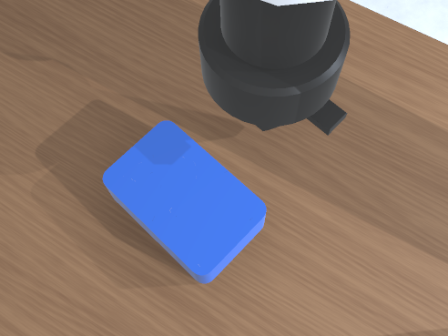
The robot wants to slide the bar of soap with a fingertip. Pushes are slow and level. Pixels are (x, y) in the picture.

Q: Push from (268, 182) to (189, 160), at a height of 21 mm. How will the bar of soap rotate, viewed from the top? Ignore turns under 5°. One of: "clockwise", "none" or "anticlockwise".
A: anticlockwise
